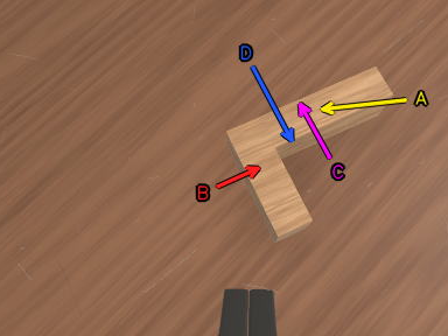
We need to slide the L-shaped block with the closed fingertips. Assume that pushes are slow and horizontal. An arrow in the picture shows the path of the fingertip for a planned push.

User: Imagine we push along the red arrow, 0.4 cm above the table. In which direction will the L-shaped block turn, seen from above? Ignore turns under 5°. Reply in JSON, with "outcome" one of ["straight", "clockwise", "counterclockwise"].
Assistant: {"outcome": "straight"}
